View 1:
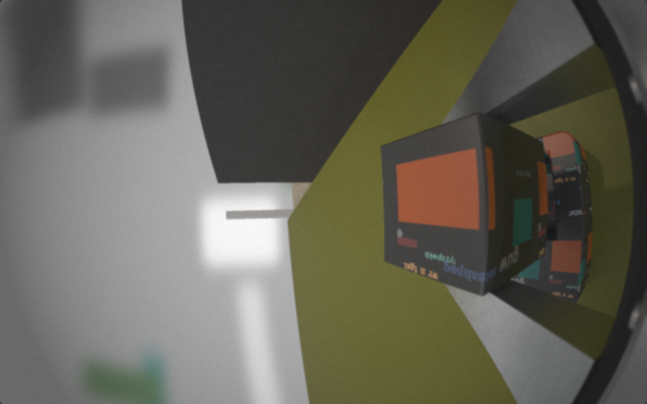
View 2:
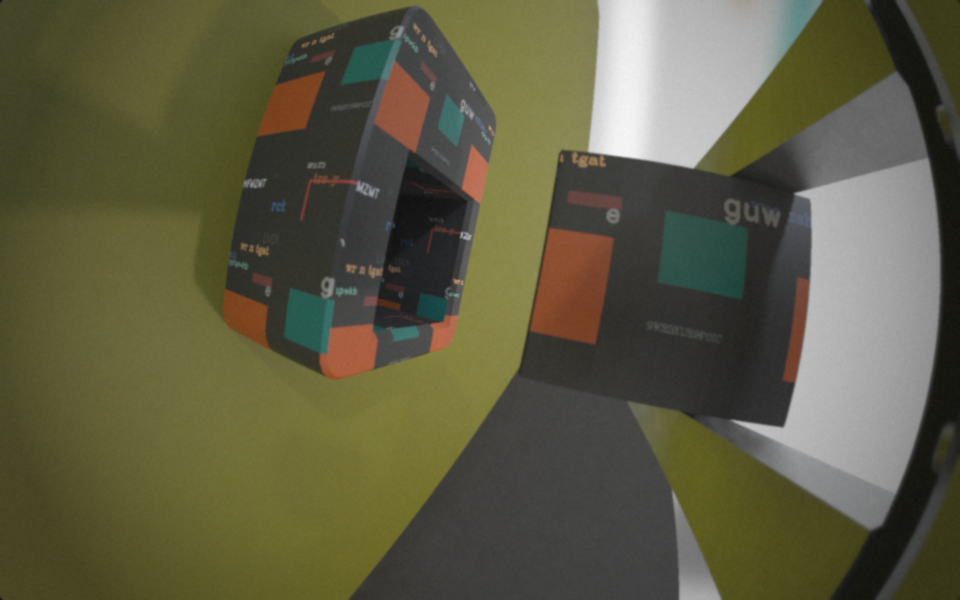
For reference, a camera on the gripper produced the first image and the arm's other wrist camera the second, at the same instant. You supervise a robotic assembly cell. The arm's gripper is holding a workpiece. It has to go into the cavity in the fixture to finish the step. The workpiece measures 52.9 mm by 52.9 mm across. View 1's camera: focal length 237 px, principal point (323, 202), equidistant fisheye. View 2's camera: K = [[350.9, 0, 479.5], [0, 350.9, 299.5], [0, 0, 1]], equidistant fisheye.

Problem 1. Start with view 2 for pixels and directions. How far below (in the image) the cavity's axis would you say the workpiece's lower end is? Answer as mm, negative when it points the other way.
-0.8
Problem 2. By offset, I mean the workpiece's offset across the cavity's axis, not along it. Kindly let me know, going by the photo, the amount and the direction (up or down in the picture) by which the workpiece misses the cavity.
Up, 0.8 mm
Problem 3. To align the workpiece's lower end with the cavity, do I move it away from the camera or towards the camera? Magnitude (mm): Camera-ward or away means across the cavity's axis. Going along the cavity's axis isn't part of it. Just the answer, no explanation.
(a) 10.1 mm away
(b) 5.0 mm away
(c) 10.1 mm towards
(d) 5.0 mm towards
a
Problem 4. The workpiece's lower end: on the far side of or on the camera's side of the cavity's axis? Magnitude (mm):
10.1 mm to the camera's side
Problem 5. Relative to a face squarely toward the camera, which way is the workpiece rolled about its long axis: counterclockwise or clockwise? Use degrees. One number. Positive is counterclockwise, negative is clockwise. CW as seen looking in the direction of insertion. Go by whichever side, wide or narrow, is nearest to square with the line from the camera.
-7
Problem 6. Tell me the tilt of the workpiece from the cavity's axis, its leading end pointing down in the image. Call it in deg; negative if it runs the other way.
1
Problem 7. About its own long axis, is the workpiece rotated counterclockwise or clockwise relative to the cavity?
Clockwise
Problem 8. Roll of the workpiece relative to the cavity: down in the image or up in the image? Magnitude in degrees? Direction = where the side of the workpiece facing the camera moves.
4° up
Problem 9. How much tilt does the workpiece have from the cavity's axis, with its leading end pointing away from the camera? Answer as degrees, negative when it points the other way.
2
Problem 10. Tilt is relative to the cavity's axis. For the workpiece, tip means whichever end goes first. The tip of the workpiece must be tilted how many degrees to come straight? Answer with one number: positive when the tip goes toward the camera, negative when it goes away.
+2°
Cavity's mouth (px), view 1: (520, 198)
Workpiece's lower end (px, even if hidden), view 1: (504, 198)
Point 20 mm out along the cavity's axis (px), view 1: (508, 199)
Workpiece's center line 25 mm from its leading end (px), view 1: (481, 200)
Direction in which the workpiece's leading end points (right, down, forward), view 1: [0.94, -0.04, 0.34]
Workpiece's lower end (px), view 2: (555, 275)
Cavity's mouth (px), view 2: (432, 254)
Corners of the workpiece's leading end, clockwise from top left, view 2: (558, 153), (575, 218), (550, 355), (518, 372)
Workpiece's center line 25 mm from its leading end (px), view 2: (640, 290)
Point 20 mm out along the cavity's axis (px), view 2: (484, 264)
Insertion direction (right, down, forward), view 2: [-0.93, -0.21, 0.31]
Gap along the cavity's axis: 45.4 mm
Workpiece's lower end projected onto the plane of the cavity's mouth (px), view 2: (418, 249)
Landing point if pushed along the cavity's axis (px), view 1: (532, 198)
